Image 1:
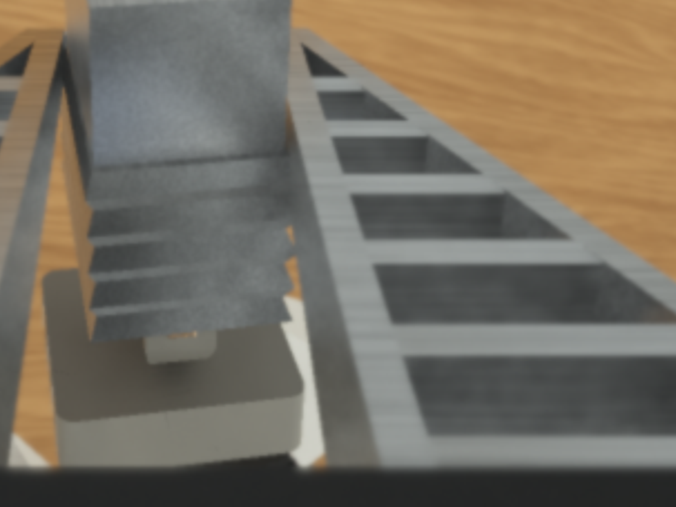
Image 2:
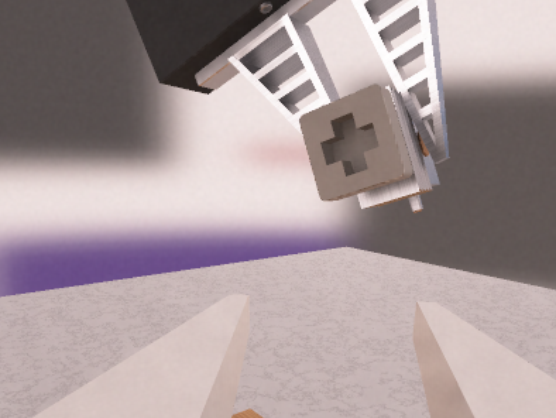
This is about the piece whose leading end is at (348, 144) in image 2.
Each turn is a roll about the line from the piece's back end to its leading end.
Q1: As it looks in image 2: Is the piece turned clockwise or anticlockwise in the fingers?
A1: clockwise
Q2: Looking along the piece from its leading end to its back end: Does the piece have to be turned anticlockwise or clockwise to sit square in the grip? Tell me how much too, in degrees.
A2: anticlockwise, 9°
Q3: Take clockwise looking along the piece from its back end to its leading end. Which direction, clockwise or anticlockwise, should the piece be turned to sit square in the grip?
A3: clockwise
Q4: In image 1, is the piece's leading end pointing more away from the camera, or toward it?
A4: away
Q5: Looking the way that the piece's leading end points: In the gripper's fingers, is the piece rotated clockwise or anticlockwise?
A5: anticlockwise
